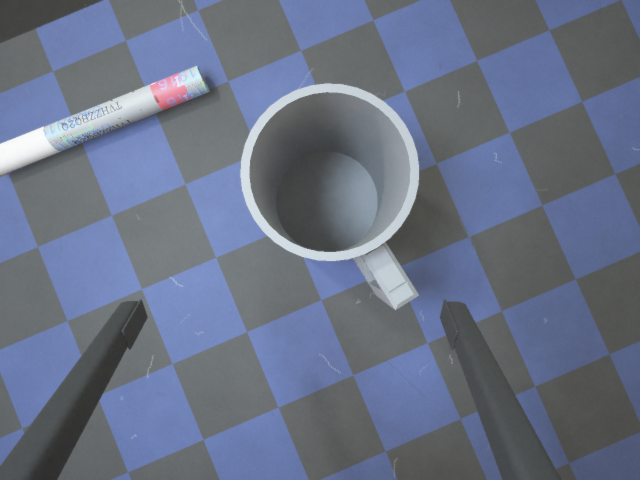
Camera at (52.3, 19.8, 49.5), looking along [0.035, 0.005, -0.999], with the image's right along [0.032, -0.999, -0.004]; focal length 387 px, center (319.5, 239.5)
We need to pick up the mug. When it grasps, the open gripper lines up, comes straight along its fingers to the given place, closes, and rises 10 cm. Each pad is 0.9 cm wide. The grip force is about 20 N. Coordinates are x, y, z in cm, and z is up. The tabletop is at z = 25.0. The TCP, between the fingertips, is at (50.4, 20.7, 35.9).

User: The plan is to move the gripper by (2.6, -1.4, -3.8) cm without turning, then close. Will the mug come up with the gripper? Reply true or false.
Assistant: true
